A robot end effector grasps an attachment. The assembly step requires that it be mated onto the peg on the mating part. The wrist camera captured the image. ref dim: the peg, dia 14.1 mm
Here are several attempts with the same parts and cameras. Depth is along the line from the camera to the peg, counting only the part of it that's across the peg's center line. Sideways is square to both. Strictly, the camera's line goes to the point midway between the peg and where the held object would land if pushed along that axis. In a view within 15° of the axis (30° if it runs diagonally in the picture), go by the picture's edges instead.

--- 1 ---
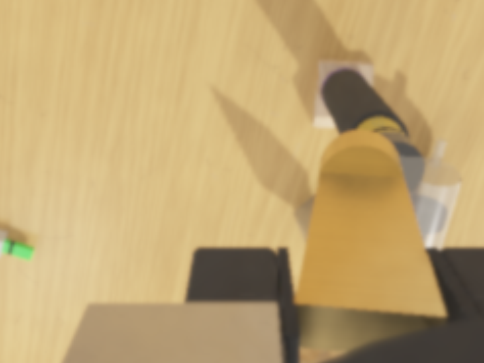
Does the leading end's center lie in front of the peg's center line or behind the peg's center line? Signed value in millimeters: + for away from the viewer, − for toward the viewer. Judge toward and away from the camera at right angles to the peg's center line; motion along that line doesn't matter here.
-8.5
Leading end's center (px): (359, 169)
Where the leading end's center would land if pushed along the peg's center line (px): (353, 156)
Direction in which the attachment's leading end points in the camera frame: [0.12, -0.30, 0.95]
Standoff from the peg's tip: 11.9 mm

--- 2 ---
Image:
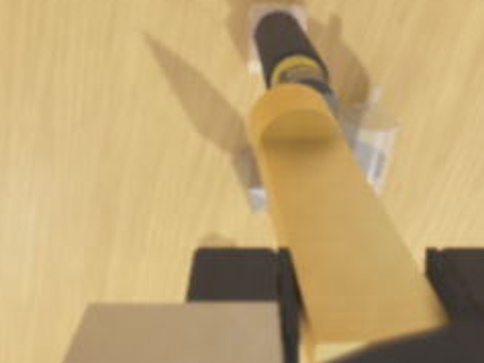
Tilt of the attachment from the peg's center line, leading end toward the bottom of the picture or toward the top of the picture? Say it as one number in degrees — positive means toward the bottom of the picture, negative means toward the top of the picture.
-8
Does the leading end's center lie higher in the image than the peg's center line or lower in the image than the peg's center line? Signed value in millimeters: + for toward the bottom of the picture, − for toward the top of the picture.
0.4
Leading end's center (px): (288, 122)
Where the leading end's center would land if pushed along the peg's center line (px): (284, 108)
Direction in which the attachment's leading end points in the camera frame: [-0.12, -0.47, 0.87]
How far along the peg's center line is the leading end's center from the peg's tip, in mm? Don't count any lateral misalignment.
Unclear when looking along the axis: roughly 0 to 18 mm. A look from the side would help.

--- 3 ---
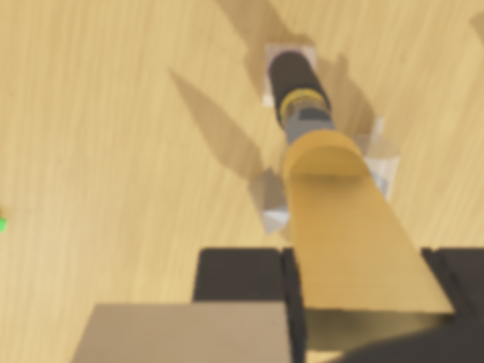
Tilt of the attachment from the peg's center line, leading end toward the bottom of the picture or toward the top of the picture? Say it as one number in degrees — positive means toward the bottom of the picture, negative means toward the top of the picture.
0
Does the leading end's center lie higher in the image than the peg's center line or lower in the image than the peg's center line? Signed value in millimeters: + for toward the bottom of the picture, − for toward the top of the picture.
0.0
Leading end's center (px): (322, 169)
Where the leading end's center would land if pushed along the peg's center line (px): (310, 132)
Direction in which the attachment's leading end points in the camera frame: [0.00, -0.30, 0.95]
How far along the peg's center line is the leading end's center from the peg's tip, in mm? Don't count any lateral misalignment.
Unclear when looking along the axis: roughly 21 to 45 mm. A look from the side would help.

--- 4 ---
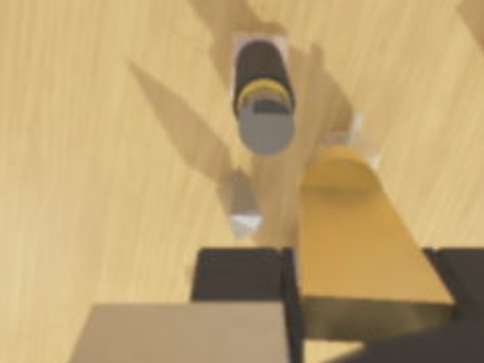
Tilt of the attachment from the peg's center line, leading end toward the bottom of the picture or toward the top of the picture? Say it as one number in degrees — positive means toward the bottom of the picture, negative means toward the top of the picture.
4
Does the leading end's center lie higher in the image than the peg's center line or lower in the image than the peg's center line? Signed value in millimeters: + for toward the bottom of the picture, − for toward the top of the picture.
11.1
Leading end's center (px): (336, 184)
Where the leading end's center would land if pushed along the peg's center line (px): (331, 171)
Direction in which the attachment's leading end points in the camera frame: [0.04, -0.24, 0.97]
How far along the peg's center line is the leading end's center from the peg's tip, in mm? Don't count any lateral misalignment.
Unclear when looking along the axis: roughly 0 to 17 mm. A look from the side would help.

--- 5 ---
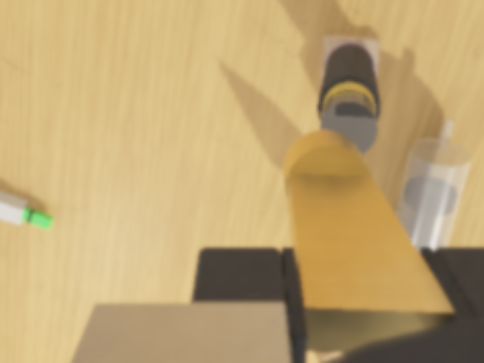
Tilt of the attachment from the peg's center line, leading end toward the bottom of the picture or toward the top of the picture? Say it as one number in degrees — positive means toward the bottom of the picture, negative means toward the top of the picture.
0
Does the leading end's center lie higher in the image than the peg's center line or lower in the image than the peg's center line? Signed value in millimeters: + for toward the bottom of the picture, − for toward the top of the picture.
6.8
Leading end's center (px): (322, 169)
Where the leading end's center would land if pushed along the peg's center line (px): (324, 156)
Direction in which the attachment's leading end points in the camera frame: [0.00, -0.30, 0.95]
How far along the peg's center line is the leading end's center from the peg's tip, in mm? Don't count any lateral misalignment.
Unclear when looking along the axis: roughly 0 to 18 mm. A look from the side would help.

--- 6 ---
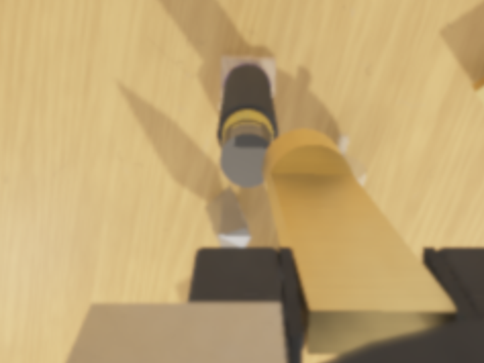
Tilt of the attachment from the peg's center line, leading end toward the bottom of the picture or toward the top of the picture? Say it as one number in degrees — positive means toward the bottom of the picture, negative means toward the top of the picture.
0
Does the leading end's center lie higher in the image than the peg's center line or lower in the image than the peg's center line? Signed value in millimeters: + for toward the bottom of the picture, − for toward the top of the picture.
-2.2
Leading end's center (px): (301, 168)
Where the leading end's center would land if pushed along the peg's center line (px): (298, 152)
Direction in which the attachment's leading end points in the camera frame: [-0.07, -0.30, 0.95]
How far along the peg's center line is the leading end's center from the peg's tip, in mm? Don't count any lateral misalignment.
Unclear when looking along the axis: roughly 0 to 21 mm. A look from the side would help.

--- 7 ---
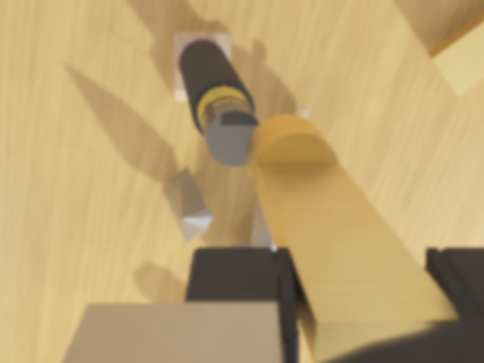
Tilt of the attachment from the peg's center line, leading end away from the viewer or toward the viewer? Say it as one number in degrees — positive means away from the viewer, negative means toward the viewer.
-2
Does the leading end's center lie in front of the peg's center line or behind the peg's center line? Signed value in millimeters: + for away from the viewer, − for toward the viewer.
5.6
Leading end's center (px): (285, 153)
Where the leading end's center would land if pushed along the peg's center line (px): (278, 141)
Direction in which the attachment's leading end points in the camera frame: [-0.12, -0.36, 0.93]
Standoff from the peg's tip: 10.9 mm

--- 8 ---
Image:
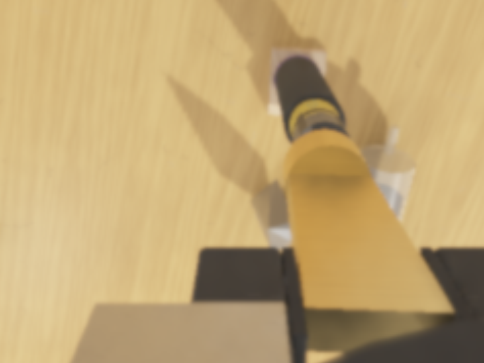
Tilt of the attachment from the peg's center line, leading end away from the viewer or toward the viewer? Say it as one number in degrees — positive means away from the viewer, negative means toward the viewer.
0
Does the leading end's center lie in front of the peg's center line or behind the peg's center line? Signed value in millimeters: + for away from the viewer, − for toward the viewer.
0.6
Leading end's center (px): (322, 169)
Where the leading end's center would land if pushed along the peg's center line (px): (317, 154)
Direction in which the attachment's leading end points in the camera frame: [0.00, -0.30, 0.95]
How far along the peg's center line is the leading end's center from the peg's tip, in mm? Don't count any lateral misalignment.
Unclear when looking along the axis: roughly 0 to 20 mm. A look from the side would help.
